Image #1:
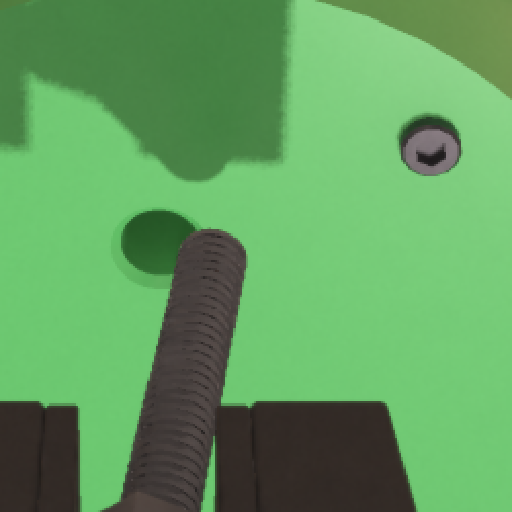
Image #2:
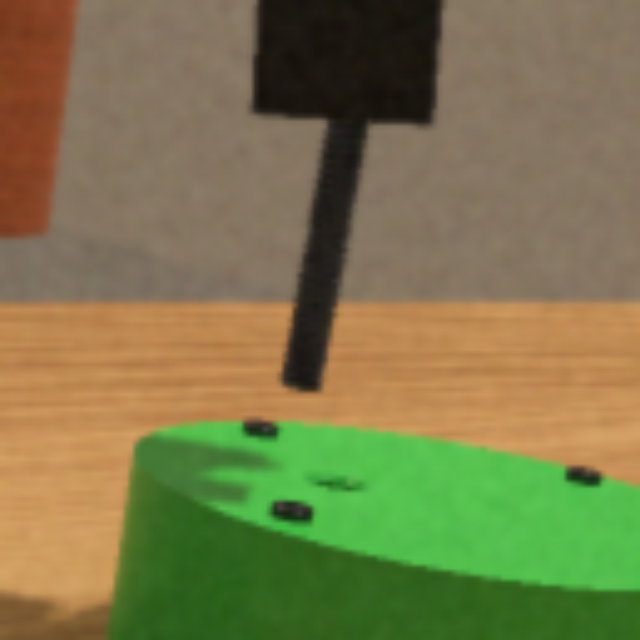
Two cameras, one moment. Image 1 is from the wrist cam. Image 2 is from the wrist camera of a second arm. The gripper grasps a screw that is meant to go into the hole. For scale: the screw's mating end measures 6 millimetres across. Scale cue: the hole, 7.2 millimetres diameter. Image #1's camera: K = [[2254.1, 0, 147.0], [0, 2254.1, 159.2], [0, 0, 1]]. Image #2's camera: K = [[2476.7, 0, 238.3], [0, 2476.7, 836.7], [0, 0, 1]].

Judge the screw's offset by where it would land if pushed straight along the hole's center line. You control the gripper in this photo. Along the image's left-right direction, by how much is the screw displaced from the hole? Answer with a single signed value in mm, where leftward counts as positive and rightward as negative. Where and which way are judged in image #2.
+6.6 mm
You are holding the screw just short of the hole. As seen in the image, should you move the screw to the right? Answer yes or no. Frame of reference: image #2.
Yes
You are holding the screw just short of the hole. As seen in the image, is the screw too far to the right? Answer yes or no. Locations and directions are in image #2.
No
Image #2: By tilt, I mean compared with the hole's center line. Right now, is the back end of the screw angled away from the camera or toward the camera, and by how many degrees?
Toward the camera, 5 degrees
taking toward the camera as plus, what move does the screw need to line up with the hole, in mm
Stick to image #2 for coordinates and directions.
+5.3 mm
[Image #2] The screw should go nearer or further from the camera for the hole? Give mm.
Nearer, 5.3 mm.
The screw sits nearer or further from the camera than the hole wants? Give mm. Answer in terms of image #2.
Further, 5.3 mm.
